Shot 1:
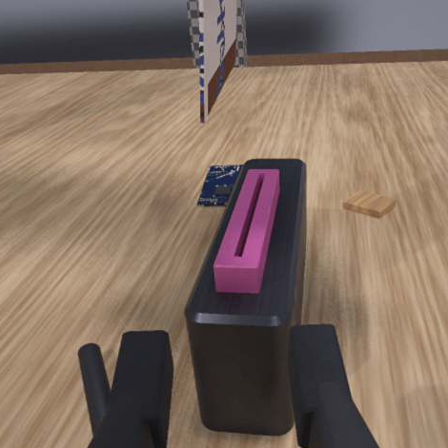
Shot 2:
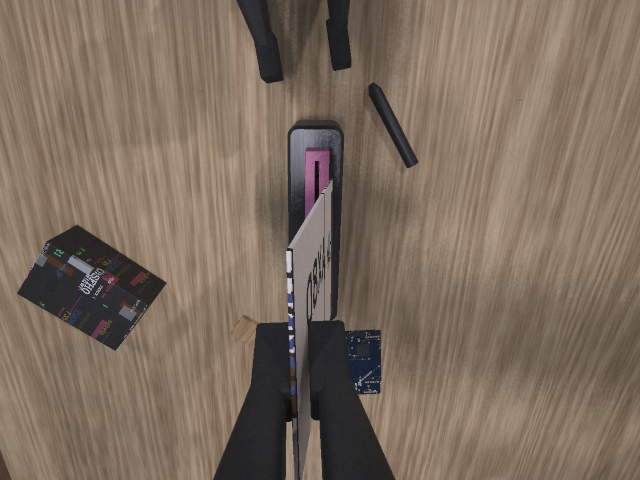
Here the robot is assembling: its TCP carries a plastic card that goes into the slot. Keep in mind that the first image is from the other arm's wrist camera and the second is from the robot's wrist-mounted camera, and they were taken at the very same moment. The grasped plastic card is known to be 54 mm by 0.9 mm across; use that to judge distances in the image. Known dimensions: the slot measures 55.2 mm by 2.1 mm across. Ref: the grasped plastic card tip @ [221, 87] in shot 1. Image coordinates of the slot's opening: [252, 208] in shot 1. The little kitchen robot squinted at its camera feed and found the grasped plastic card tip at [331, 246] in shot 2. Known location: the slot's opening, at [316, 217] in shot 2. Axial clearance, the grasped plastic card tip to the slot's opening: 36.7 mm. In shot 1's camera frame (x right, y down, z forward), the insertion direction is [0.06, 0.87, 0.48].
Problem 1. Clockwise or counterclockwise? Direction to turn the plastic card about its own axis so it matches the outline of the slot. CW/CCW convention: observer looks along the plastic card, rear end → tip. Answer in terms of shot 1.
clockwise

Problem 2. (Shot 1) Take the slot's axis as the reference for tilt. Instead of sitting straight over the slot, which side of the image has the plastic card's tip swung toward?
Left

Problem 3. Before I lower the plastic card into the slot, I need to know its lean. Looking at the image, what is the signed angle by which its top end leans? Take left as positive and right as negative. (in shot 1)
-5°

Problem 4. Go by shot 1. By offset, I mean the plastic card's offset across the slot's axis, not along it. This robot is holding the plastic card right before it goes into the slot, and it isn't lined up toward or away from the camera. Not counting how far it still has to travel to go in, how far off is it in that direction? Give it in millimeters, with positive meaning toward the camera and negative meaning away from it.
-1.1 mm

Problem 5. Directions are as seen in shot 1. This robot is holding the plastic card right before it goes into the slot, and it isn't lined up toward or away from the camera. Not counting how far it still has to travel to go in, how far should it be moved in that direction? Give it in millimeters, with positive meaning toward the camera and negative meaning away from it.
+1.1 mm

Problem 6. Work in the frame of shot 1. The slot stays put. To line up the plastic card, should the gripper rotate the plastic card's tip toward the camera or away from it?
Rotate the tip 5° toward the camera.

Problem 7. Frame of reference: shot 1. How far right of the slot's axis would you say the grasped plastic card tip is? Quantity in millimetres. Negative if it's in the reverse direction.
-6.4

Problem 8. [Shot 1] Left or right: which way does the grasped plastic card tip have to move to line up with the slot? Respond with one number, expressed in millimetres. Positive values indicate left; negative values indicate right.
-6.4
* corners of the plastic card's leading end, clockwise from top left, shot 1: [232, 63], [235, 63], [205, 121], [201, 121]
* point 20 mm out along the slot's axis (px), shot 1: [248, 146]
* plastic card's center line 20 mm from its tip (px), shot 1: [222, 7]
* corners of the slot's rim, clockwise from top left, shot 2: [314, 161], [319, 161], [317, 268], [313, 268]
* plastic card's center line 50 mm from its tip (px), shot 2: [316, 302]
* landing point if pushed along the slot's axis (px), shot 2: [329, 218]
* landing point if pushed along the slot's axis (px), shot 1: [231, 208]

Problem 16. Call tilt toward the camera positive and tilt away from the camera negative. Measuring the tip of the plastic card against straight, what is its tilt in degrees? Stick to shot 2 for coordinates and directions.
-4°

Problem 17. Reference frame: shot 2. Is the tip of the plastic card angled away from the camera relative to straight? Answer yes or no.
yes

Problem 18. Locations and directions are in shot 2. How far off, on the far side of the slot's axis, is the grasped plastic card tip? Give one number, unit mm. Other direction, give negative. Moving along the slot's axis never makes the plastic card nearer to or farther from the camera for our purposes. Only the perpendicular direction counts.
0.1
